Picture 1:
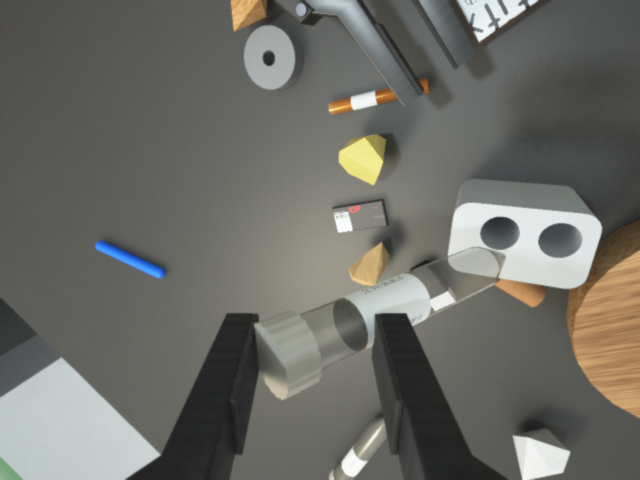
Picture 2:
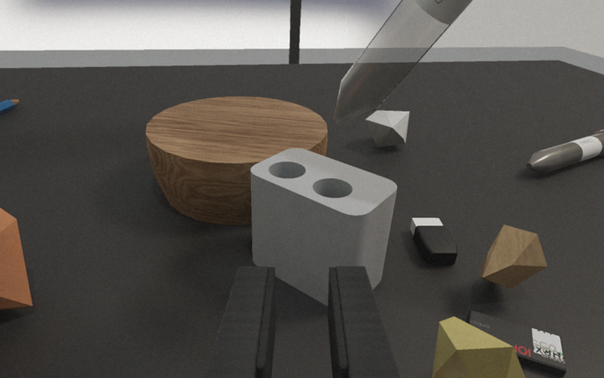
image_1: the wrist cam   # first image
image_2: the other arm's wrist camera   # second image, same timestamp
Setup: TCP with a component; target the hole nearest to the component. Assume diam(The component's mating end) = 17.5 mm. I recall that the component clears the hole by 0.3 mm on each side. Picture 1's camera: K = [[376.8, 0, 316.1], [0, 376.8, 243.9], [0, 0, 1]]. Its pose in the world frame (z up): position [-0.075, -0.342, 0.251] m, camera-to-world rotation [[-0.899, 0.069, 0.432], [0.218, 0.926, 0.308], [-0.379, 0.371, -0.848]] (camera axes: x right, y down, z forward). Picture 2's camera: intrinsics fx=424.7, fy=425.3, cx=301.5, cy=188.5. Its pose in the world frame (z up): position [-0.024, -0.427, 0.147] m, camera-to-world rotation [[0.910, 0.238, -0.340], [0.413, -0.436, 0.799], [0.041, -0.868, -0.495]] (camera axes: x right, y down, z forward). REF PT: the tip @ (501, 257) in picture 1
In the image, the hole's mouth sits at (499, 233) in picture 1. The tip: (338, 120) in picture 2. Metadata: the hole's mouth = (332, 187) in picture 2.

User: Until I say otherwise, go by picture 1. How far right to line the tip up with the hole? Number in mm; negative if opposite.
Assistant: 0

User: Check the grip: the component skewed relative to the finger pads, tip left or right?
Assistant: Right

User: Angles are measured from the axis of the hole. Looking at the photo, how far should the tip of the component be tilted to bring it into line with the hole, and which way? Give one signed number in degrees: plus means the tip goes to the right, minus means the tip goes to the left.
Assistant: -32.3°

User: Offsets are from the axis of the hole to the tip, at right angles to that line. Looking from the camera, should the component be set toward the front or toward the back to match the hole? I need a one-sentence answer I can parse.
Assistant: It should be set toward the back.
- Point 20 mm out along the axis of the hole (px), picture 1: (501, 248)
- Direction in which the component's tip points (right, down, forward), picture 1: [0.82, -0.24, 0.51]
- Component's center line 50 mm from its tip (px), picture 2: (419, 19)
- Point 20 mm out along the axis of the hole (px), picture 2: (336, 146)
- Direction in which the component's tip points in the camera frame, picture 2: [-0.47, 0.55, 0.69]
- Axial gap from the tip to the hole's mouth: 32 mm
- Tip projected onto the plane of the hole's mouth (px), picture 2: (332, 188)
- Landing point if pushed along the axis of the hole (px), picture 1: (498, 231)
